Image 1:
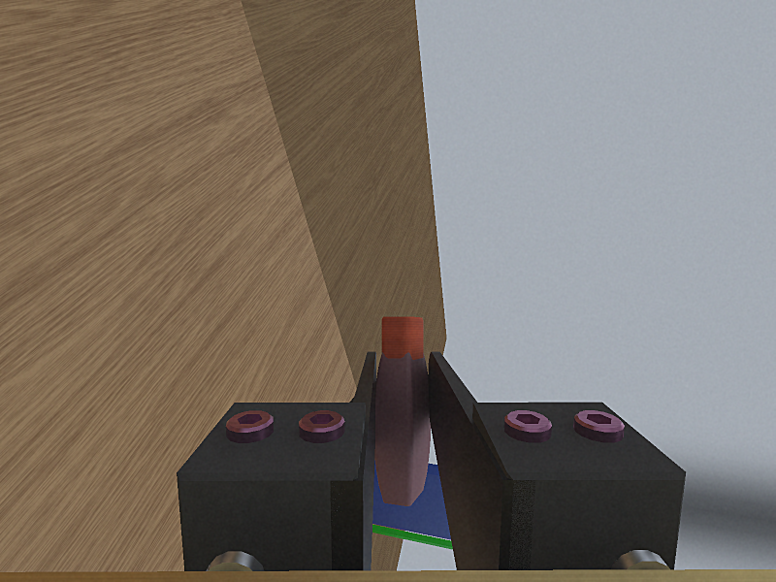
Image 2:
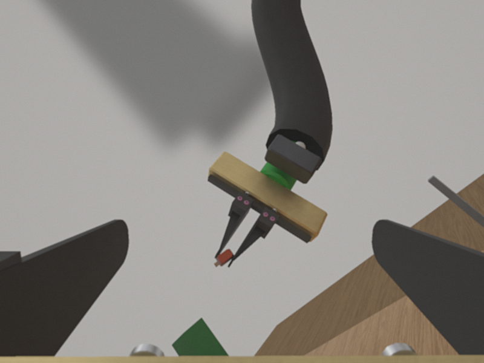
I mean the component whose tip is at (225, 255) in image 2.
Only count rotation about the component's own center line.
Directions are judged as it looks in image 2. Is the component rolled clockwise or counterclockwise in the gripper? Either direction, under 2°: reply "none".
Clockwise

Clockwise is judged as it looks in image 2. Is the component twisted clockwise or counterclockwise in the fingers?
Clockwise
